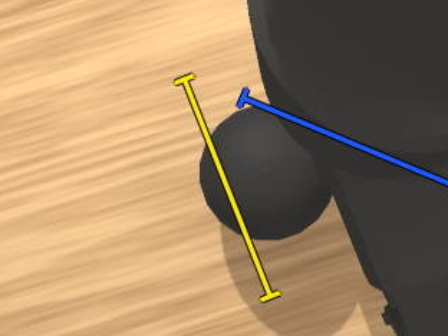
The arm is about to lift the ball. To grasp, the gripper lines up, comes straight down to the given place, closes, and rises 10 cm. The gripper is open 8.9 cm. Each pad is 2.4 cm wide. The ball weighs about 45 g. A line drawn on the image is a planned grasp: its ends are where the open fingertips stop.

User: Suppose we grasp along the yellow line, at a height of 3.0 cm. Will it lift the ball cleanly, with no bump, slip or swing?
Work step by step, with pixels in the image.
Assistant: Open fingertips: (184, 79) and (270, 296)
Way in: clear.
The fingers overlap it by 2.2 cm from their tips.
Width at the pads: 5.0 cm
Once gripped, the pads press on it about 15° from head-on.
Weight: about 45 g
Center of mass: (268, 172), 1.5 cm horizontally from the middle of where it's gripped
The pads can hold that.
Answer: Yes.
